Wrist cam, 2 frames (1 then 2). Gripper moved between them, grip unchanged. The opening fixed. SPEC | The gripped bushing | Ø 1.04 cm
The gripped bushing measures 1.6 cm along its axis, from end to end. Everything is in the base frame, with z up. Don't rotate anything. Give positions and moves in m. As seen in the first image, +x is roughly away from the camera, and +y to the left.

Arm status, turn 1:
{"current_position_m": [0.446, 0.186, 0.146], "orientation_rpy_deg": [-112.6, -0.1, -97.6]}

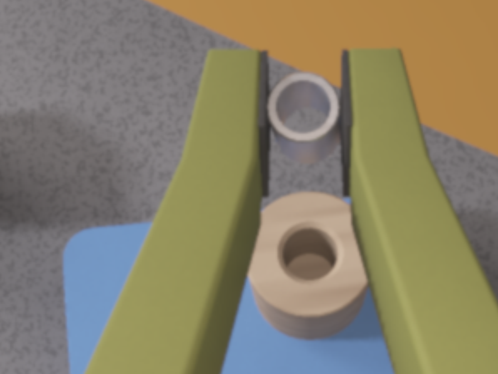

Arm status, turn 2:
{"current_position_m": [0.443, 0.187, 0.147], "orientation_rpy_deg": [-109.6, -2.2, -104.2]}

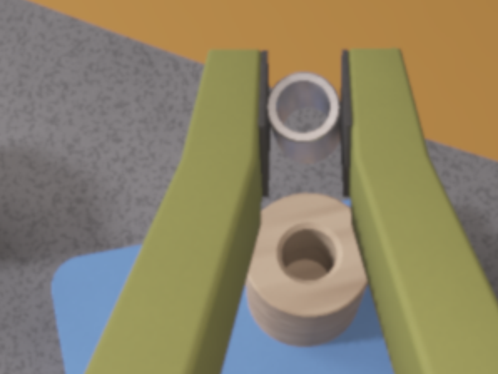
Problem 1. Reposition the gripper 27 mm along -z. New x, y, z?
[0.443, 0.187, 0.120]

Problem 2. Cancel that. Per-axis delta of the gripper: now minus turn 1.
[-0.003, 0.001, 0.001]
